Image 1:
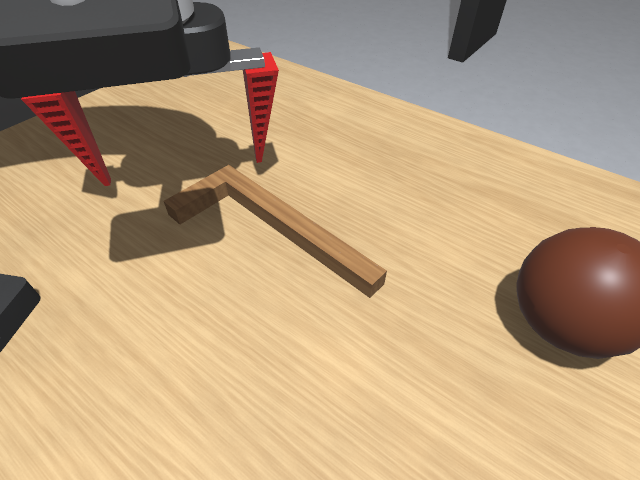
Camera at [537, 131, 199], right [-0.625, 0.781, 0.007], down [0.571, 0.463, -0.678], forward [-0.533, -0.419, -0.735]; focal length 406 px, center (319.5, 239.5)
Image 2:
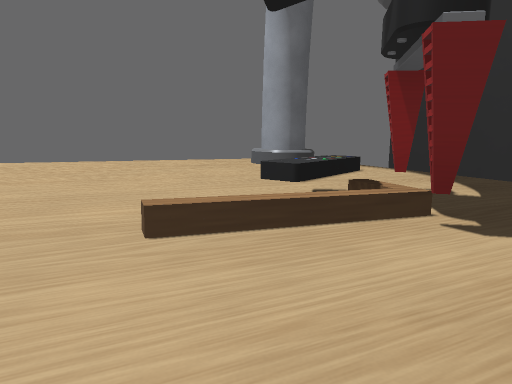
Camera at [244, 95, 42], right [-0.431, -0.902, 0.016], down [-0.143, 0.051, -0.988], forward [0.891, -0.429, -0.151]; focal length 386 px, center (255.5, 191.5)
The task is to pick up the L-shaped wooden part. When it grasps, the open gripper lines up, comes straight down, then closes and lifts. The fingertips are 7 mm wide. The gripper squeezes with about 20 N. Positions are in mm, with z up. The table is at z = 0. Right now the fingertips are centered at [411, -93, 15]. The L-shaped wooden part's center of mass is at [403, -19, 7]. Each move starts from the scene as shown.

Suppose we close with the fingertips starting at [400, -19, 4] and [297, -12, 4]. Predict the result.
A finger hits the L-shaped wooden part on the way in.

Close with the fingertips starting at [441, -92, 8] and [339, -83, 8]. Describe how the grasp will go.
The fingers miss it, and close on air.

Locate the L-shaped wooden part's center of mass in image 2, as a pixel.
[322, 204]
